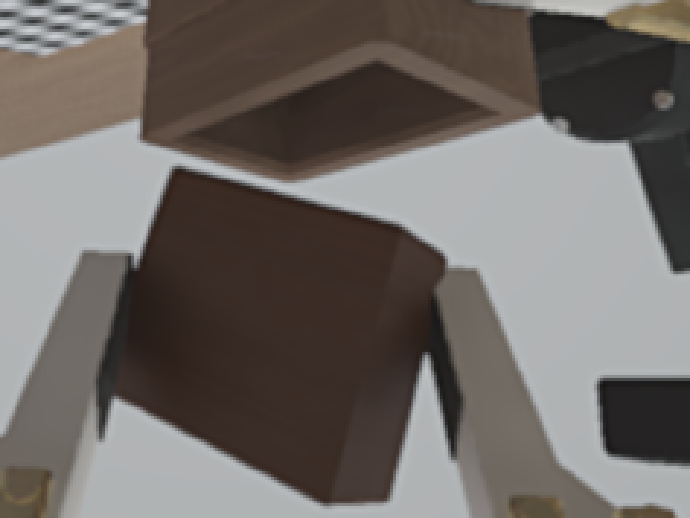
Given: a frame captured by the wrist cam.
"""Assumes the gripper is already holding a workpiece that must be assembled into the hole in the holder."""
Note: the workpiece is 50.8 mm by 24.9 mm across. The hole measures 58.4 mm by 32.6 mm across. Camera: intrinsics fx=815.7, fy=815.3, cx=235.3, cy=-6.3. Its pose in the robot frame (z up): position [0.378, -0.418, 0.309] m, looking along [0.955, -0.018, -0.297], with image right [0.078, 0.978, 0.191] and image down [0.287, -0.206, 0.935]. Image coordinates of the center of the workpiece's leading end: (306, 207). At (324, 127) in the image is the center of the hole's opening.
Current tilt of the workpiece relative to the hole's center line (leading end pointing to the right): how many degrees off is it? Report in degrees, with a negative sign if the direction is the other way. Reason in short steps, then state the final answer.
Leading end at (306, 207)
30 mm back along its center line: (258, 365)
If it were straight, that would be at (305, 375)
The difference has a component of 48.2 px to the left
At about 5.52 px/mm, that's 48.2 / 5.52 = 8.7 mm
Its back end leans asin(8.7 / 30) = 17° that way, so its leading end points to the right
Final answer: 17
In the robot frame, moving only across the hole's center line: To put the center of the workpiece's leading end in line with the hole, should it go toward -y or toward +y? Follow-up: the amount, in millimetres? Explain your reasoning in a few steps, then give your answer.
Move to the right ≈ 3.7 mm, along [-0.02, 0.98, 0.22]
Move away from the viewer ≈ 3.5 mm, along [0.98, -0.03, 0.21]
y: 3.7 × 0.98 + 3.5 × -0.03 = 3.5 mm
Final answer: +y, 3.5 mm
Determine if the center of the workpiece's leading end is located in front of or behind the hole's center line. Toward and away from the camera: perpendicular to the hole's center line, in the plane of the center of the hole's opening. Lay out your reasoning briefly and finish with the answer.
Leading end at (306, 207), hole at (324, 127)
Gap along the axis ≈ 17.6 mm
Pushed straight in, it lands at (306, 121)
Its miss has a component of 5.9 px toward the viewer
Scale that way ≈ 1.66 px/mm
Offset = 5.9 / 1.66 = 3.6 mm
Final answer: in front
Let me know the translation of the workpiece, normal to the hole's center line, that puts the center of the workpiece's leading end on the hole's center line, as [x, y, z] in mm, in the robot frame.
[3.4, 3.5, 1.6]
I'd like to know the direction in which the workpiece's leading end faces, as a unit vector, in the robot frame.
[0.07, 0.49, -0.87]
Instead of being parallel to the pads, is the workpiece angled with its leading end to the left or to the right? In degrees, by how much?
right, 16°
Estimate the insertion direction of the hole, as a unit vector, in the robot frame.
[0.21, 0.22, -0.95]
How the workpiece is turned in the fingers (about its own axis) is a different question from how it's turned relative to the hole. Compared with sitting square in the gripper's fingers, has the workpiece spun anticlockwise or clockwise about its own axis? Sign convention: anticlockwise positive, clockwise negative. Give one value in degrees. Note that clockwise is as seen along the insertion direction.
30
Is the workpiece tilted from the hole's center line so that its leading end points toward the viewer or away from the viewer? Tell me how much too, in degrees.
toward, 8°
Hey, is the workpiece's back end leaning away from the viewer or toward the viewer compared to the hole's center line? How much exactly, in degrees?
away, 8°
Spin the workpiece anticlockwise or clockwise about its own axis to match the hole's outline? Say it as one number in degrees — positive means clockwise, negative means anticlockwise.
-20
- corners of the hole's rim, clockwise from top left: (180, 140), (376, 65), (489, 113), (288, 172)
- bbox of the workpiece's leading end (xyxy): [178, 164, 443, 252]
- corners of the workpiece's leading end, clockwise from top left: (178, 164), (400, 223), (443, 252), (236, 194)
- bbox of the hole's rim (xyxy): [180, 65, 489, 172]
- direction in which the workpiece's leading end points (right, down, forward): [0.32, -0.89, 0.32]
